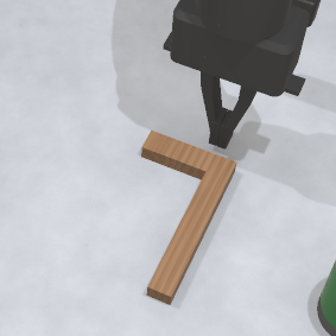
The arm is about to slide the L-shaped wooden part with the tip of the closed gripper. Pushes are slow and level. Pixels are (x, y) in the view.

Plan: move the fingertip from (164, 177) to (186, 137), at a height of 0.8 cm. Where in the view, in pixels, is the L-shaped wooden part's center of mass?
(188, 204)

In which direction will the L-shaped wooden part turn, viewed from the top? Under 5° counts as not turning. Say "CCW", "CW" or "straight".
CW
